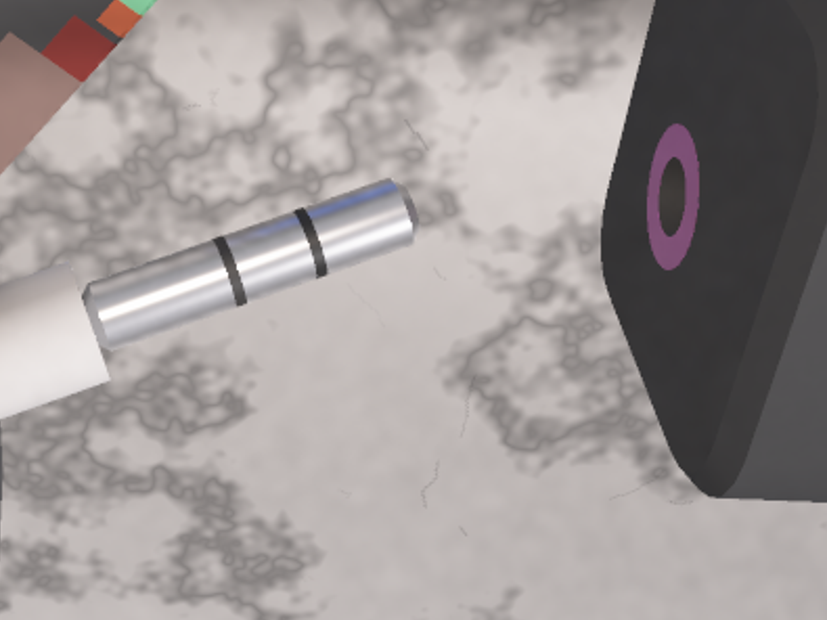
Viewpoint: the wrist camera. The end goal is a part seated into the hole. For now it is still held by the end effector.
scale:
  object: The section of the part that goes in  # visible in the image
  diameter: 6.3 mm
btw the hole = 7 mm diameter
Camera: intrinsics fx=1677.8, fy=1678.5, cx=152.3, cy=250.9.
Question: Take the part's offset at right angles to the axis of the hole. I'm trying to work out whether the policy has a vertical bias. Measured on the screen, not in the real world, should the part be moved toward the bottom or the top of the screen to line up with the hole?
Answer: Top
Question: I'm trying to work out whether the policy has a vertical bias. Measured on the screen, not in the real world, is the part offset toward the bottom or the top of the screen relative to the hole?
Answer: Bottom
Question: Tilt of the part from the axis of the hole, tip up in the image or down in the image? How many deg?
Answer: Up, 22.0°
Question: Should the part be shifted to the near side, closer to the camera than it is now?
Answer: Yes
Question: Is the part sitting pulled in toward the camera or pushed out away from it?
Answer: Pushed out away from the camera, 2.9 mm.
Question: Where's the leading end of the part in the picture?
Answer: (409, 207)
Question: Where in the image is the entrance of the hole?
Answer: (672, 197)
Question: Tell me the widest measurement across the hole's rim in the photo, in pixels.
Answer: 79 px
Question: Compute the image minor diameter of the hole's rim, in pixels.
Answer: 27 px
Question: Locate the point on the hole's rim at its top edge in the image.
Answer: (674, 157)
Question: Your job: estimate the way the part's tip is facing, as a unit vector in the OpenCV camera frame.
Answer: [0.94, -0.33, 0.05]
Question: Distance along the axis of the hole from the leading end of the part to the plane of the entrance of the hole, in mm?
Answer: 22.4 mm
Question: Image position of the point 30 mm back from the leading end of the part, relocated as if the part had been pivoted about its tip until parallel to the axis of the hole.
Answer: (70, 190)
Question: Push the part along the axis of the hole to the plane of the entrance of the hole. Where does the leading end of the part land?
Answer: (659, 220)
